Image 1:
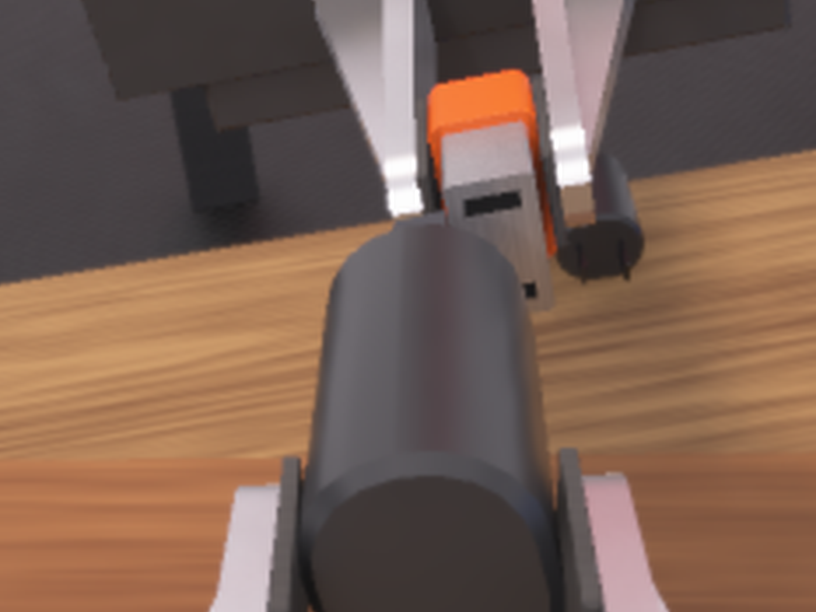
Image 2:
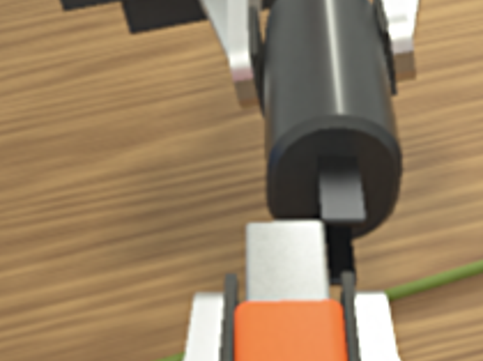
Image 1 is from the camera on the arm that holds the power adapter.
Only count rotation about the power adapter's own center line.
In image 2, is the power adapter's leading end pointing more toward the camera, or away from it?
Toward

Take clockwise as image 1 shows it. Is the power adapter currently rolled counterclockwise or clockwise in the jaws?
Counterclockwise
